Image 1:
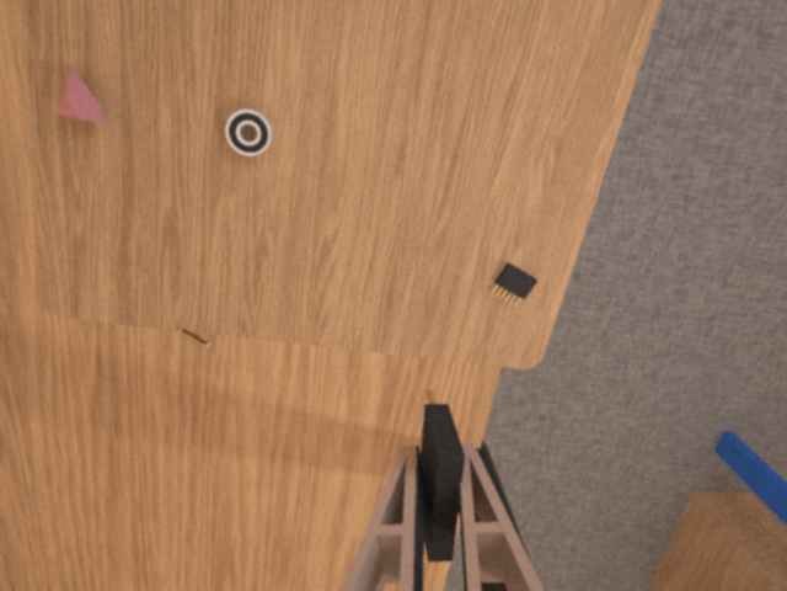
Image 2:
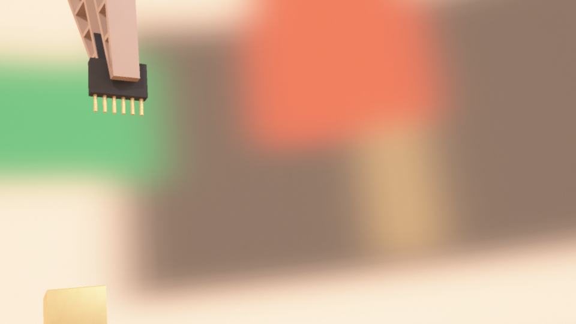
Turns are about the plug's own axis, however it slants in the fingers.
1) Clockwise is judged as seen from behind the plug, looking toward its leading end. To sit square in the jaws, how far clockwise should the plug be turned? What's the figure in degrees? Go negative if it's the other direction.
-8.7
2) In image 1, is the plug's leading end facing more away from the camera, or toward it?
Away
